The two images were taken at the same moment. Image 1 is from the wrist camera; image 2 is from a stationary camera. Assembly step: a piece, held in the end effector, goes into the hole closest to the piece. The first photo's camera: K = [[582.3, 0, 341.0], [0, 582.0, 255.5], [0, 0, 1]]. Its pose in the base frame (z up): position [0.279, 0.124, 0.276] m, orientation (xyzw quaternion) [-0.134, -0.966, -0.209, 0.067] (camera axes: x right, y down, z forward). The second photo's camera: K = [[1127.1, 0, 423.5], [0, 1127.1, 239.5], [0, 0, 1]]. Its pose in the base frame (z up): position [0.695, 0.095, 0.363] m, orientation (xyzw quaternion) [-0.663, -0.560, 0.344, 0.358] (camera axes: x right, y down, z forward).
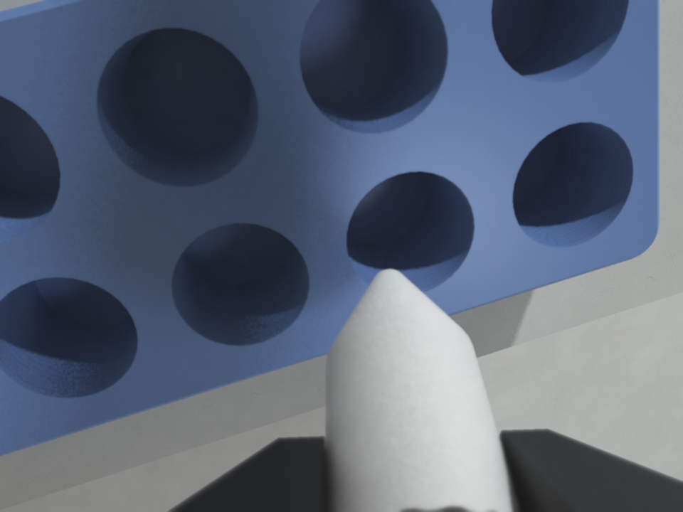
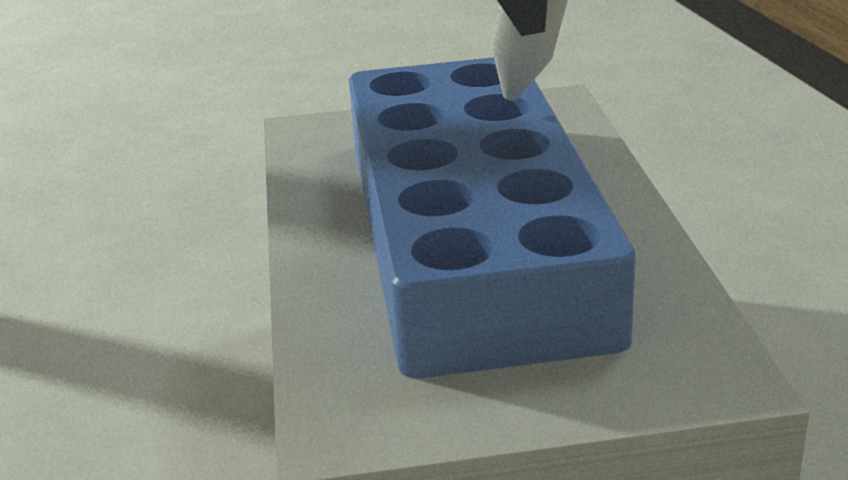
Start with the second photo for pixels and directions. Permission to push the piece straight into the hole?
Not yet. Swing the piece's tail end 12° to the left and 10° further from the camera, pivoting on its leading end. Move the piece 6.1 mm to the left and 7.2 mm further from the camera. Then slide it straight in.
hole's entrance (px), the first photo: [411, 236]
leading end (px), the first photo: [388, 281]
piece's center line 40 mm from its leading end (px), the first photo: [411, 449]
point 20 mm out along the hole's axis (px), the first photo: [443, 275]
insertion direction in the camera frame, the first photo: [-0.19, -0.39, 0.90]
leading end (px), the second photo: [510, 96]
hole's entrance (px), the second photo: [496, 107]
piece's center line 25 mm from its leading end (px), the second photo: [523, 45]
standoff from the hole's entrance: 7.9 mm
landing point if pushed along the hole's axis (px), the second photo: [510, 113]
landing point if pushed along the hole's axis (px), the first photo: [379, 266]
